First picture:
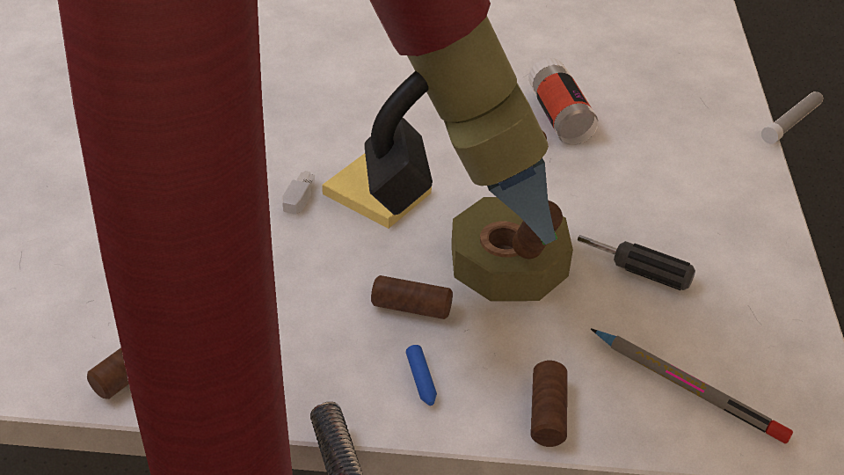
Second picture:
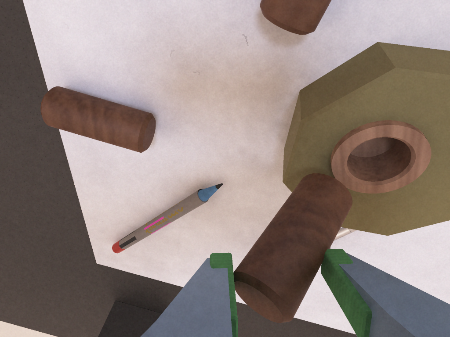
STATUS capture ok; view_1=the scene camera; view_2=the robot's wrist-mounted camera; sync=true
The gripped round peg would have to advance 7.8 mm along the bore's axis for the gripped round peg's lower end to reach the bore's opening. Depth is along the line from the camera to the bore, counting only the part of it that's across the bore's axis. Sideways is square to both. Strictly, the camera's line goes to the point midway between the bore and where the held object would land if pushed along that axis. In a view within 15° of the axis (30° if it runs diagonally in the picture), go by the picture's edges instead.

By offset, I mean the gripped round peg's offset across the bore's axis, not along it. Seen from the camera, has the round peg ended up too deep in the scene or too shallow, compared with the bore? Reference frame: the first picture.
Too shallow
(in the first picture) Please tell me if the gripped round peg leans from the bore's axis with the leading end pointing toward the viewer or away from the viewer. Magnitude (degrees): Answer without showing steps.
24 deg away
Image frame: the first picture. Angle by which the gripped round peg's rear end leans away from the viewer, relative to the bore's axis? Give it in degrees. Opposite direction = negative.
-24
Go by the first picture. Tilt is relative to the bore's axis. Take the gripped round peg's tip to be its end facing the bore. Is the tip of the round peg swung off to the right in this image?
No.
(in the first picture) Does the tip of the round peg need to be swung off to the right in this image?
Yes.
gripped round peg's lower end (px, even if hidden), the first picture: (527, 245)
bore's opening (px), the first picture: (504, 237)
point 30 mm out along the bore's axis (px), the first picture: (508, 205)
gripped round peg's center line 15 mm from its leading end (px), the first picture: (532, 237)
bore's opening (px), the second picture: (378, 162)
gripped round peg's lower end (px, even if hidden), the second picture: (326, 191)
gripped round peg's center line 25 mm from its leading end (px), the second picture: (299, 233)
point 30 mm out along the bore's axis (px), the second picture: (399, 221)
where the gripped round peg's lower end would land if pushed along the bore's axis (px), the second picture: (324, 178)
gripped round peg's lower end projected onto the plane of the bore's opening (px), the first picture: (526, 253)
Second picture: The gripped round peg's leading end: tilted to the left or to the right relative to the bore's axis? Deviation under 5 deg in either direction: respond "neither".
right
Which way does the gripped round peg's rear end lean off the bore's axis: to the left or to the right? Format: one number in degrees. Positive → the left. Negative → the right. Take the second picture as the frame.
+25
